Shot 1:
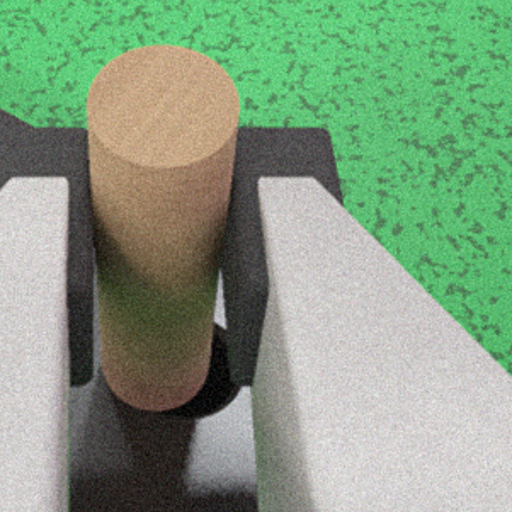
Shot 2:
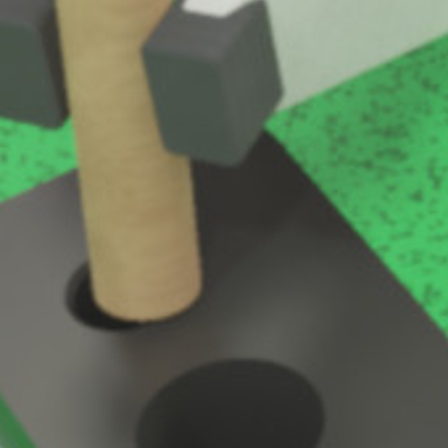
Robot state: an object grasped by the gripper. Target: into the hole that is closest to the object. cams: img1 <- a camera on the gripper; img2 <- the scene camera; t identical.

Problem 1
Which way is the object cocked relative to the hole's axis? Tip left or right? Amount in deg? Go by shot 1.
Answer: 0°
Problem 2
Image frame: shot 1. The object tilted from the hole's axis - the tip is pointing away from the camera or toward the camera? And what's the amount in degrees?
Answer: away, 9°
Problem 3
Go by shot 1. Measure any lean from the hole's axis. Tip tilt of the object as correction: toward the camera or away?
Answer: As correction, the tip should be tilted 9° toward the camera.
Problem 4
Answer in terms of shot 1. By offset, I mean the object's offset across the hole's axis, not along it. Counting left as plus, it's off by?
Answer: 3 mm
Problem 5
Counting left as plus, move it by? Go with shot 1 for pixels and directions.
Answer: -3 mm
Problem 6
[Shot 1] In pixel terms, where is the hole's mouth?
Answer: (183, 364)
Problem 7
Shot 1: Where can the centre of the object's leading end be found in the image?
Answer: (154, 359)
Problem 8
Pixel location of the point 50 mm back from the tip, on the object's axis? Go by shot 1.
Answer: (162, 110)
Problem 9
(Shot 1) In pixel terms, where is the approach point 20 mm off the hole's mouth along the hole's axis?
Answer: (192, 262)
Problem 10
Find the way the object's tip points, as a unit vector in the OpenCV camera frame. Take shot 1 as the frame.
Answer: [0.02, 0.59, 0.81]
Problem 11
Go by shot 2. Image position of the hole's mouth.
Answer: (124, 288)
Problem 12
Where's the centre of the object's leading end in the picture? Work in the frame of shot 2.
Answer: (147, 287)
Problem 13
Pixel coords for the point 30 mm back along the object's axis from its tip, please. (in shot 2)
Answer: (122, 73)
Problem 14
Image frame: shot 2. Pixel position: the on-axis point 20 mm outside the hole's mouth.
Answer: (91, 163)
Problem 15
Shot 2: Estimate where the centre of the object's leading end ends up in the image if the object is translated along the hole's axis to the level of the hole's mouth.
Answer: (149, 293)
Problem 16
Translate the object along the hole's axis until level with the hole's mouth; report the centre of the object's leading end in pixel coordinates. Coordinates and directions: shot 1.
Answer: (154, 364)
